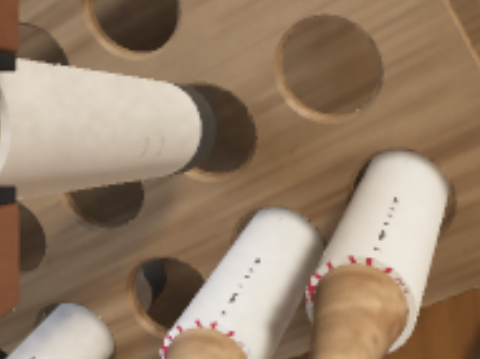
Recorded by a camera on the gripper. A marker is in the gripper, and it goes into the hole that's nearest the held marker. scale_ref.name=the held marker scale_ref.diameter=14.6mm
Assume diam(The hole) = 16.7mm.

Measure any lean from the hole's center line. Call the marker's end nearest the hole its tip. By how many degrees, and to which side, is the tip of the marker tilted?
4° to the left
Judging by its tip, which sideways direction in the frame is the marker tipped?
Left
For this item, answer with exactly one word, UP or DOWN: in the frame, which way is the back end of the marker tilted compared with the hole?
UP
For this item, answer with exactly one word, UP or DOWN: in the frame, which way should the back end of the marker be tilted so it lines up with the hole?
DOWN
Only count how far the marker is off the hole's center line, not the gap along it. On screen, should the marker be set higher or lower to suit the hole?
lower
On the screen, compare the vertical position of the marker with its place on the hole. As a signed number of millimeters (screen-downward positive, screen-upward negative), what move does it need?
+4 mm
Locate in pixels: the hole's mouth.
[206, 133]
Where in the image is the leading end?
[174, 128]
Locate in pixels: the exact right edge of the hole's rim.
[252, 137]
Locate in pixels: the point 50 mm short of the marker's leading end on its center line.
[22, 129]
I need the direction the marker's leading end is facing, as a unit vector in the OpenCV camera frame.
[0.19, 0.00, 0.98]
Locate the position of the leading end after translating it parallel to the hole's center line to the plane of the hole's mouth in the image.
[194, 112]
